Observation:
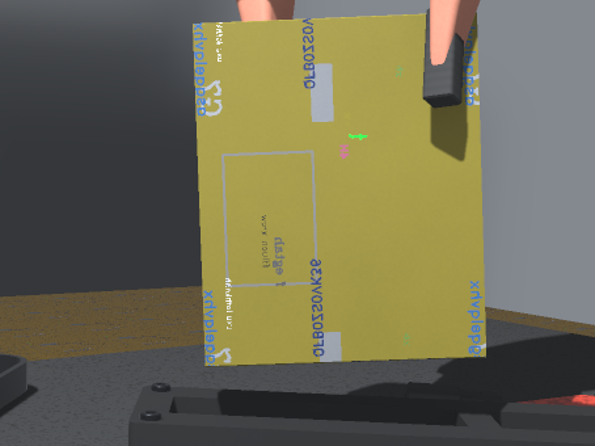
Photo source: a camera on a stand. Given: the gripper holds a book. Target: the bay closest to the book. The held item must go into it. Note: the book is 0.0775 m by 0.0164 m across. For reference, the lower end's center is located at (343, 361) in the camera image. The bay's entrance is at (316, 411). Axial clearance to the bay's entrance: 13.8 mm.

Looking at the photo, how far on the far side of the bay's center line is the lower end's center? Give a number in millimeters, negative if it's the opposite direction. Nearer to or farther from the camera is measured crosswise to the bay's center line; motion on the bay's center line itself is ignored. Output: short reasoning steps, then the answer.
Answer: Lower end at (343, 361), bay at (316, 411)
Gap along the axis ≈ 13.8 mm
Pushed straight in, it lands at (340, 408)
Its miss has a component of 4.1 px to the far side
Scale that way ≈ 0.78 px/mm
Offset = 4.1 / 0.78 = 5.3 mm
Final answer: 5.3

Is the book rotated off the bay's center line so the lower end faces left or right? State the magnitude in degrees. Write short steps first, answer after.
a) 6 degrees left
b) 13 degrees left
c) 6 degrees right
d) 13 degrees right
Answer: Lower end at (343, 361)
50 mm back along its center line: (338, 183)
If it were straight, that would be at (355, 182)
The difference has a component of 17.1 px left
At about 3.6 px/mm, that's 17.1 / 3.6 = 4.8 mm
Its top leans asin(4.8 / 50) = 6° that way, so its lower end points right
Final answer: c

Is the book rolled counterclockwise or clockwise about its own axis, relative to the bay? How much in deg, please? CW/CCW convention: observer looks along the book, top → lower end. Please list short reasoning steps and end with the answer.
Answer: Across its lower end, its midline runs from (207, 365) to (481, 356)
Matched to the bay, that would run from (207, 366) to (480, 356)
So it's rolled about 2° clockwise
Final answer: 2 degrees clockwise

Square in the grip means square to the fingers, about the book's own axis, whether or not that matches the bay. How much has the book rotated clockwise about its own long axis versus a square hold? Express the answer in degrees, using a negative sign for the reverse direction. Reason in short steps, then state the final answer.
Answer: Across its lower end, its midline runs from (207, 365) to (481, 356)
Square in the fingers, that would run from (227, 362) to (475, 359)
So it's rolled about 29° counterclockwise
Final answer: -29

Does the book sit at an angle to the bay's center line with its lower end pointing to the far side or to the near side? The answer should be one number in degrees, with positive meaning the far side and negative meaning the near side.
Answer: -8

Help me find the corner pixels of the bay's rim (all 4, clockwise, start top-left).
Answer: (173, 396), (455, 409), (468, 426), (168, 412)

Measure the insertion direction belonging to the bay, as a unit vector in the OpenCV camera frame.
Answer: [-0.05, 0.98, 0.18]

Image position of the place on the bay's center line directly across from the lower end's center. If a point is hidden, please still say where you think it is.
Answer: (319, 362)

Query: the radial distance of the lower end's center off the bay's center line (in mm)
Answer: 8.5
